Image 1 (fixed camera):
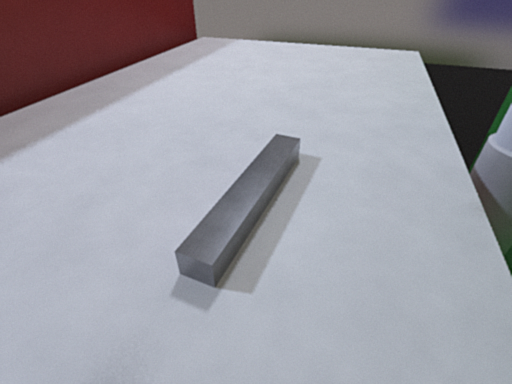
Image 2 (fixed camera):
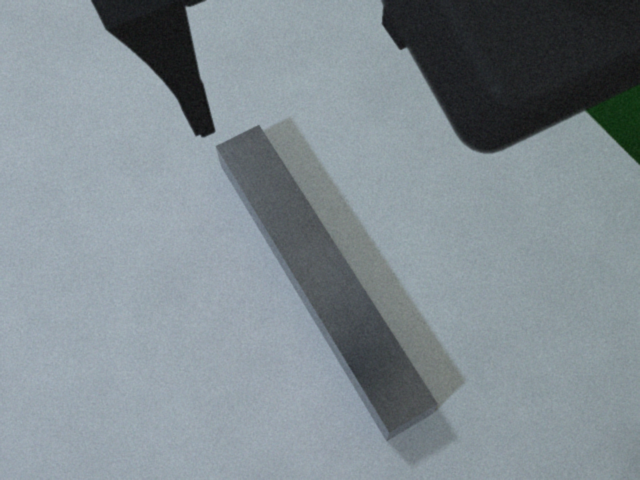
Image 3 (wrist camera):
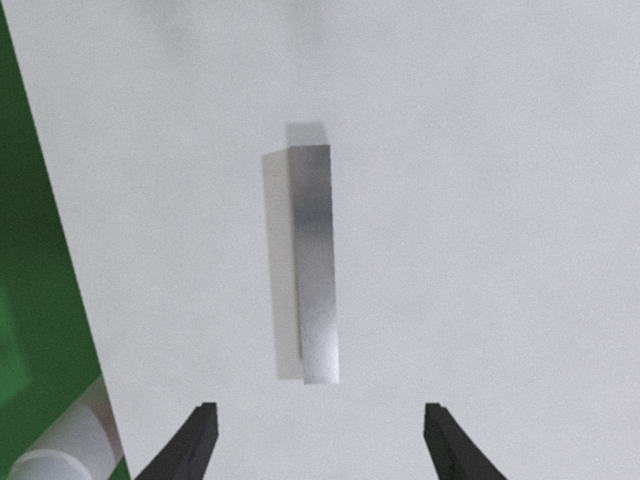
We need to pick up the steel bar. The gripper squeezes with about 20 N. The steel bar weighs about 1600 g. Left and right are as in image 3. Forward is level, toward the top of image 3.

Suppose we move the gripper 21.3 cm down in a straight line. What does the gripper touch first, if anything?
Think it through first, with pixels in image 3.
Path of the gripper's tip: (320, 419) to (321, 268)
Height above the table: 23.5 cm to 2.3 cm
Nothing is in the way.
Answer: Nothing
